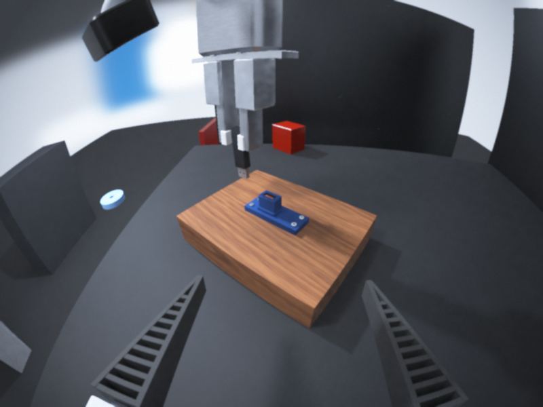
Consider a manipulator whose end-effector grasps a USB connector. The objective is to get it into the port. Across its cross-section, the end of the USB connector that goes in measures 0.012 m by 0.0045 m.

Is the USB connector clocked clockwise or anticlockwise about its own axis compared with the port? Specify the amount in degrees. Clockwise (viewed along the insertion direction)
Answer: Unclear from this view: probably between 6° clockwise and 28° anticlockwise. I'd look again from closer, or from another side.

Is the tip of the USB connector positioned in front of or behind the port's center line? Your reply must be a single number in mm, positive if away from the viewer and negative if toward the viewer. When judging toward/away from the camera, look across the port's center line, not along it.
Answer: 28.2

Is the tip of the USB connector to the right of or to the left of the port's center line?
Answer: Left

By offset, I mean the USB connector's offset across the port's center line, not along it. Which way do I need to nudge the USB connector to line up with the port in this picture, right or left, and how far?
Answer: Right, 24.5 mm

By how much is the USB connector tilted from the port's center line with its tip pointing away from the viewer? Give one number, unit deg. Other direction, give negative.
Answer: -2

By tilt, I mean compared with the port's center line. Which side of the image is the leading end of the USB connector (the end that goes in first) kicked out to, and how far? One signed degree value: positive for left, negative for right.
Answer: -2°

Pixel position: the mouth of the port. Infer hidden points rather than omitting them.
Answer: (269, 195)

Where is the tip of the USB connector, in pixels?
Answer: (244, 176)

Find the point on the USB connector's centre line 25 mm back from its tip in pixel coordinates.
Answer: (241, 154)

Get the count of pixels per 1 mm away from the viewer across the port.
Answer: 0.6

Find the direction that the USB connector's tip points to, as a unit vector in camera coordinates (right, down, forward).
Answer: [0.05, 0.83, 0.56]

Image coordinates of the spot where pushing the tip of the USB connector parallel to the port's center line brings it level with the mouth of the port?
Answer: (244, 183)

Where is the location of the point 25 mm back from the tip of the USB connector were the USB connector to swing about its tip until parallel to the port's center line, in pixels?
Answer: (242, 155)
